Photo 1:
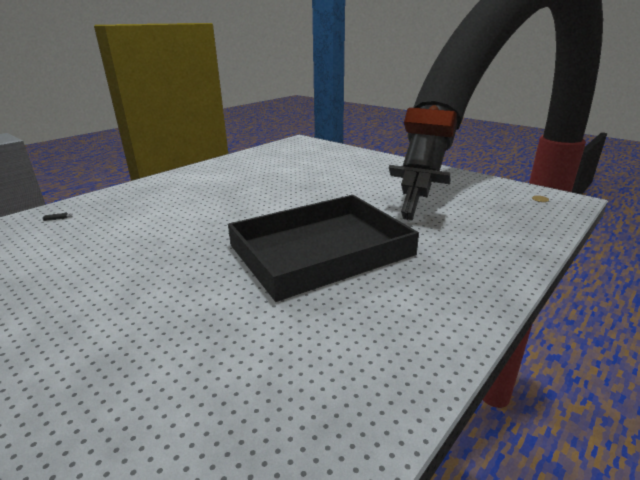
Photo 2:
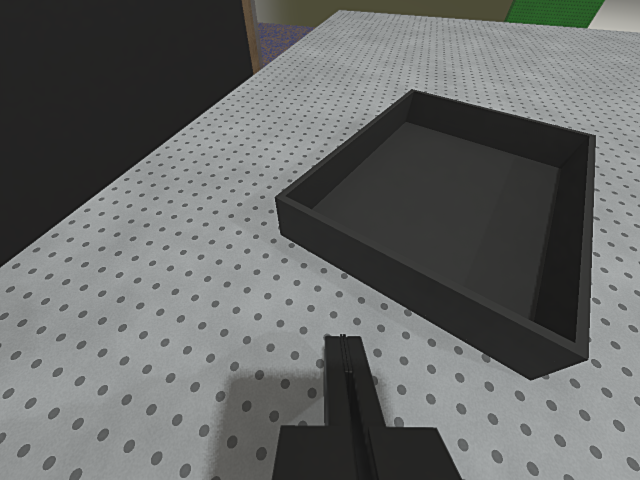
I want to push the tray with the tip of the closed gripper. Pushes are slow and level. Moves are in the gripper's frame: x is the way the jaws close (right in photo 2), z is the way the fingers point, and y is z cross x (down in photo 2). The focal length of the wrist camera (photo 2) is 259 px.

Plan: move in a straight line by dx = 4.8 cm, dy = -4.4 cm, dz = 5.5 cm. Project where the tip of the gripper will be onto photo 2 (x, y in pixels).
(418, 231)

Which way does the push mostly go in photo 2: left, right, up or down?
up

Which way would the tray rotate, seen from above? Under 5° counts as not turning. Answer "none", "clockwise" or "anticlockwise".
none
